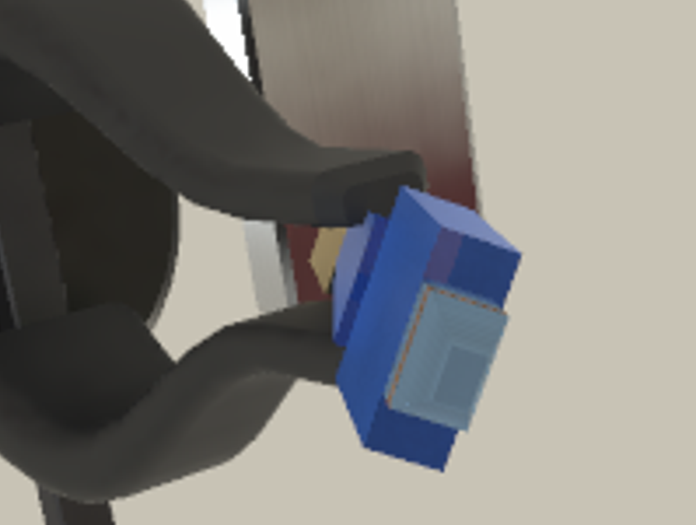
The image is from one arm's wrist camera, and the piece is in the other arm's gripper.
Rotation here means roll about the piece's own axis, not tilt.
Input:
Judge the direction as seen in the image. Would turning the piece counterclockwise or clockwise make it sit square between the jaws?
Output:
counterclockwise

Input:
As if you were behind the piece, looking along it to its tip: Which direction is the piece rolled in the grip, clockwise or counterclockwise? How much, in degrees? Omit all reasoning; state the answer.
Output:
counterclockwise, 27°
